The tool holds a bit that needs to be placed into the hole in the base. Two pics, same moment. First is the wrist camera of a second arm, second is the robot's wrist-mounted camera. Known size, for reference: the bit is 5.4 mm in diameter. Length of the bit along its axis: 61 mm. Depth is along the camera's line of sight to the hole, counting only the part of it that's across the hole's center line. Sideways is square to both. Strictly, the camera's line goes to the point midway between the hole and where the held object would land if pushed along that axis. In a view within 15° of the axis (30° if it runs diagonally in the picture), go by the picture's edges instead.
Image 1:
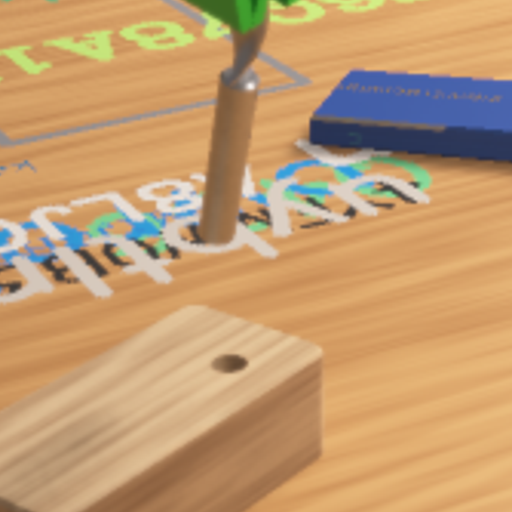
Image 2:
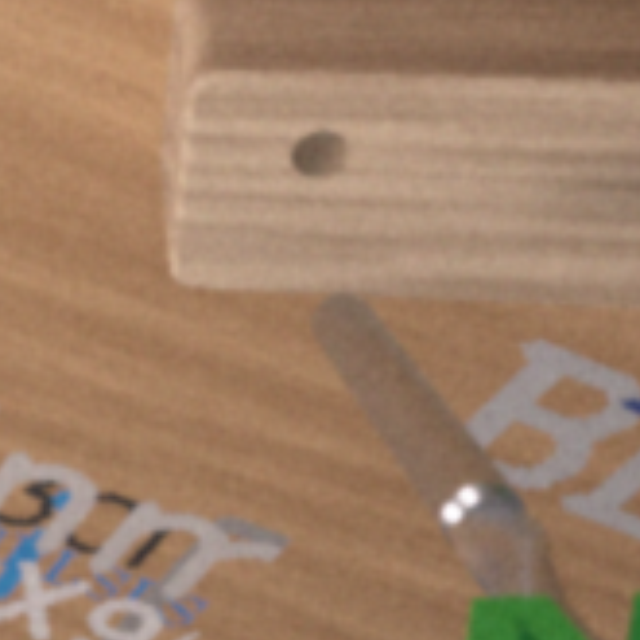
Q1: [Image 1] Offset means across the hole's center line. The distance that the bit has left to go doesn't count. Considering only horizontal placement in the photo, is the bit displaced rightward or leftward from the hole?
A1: It's displaced leftward.

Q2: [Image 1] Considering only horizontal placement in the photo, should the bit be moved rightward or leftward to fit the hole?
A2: It should be moved rightward.

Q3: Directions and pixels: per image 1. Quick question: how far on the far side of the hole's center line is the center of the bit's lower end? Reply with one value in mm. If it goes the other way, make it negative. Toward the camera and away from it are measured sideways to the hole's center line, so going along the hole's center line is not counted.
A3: 2.7

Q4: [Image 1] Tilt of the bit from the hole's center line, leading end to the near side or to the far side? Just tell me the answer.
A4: far side

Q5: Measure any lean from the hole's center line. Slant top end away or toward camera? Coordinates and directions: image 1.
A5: away

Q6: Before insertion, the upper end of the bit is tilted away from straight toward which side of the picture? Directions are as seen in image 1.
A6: Right
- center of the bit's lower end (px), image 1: (216, 236)
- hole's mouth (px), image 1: (229, 363)
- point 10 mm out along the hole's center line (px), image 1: (227, 302)
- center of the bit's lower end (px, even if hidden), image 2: (339, 318)
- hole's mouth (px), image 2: (321, 155)
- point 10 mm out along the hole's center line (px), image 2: (340, 222)
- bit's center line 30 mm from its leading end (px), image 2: (507, 550)
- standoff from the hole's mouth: 19.2 mm
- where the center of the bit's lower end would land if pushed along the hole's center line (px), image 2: (304, 177)
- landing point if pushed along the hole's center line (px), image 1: (220, 355)

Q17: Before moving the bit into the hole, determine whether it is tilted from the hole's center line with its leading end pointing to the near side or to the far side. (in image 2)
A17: far side

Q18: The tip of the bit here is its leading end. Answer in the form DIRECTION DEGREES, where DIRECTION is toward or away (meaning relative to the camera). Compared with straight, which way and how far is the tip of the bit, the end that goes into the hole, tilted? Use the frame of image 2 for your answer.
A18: away 14
